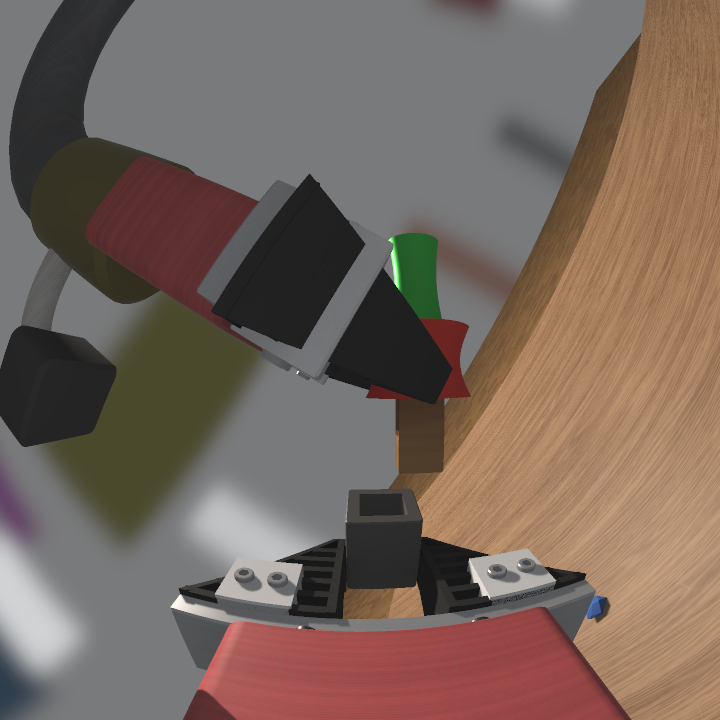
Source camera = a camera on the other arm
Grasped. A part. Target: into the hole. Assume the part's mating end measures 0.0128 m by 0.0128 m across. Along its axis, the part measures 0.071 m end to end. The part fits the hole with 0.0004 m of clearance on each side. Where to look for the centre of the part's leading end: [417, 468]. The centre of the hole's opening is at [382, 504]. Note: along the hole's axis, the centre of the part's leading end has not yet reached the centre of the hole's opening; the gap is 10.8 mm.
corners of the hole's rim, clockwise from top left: [359, 494], [402, 493], [408, 514], [359, 515]
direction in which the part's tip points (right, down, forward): [0.00, 1.00, -0.09]
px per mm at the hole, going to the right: 3.3
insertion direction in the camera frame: [0.00, 1.00, 0.06]
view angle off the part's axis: 76°
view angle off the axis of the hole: 61°
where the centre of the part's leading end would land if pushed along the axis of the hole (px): [415, 499]

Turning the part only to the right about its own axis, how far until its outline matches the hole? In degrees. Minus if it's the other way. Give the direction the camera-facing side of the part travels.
2

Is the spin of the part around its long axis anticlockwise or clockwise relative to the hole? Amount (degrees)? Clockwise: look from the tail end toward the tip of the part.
clockwise, 2°

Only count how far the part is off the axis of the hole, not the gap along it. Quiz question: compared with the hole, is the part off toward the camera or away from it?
Away from it

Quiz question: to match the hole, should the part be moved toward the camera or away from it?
Toward it

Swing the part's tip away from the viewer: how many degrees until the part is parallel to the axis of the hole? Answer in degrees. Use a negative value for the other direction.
8

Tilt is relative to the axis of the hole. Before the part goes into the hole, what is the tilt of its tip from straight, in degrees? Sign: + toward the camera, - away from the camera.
+8°

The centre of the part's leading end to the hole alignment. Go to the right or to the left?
left

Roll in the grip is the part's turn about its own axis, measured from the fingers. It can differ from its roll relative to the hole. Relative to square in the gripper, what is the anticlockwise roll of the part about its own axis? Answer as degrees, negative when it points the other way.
-8

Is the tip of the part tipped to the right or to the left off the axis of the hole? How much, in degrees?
right, 1°
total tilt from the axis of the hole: 9°
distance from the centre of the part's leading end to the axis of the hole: 11 mm
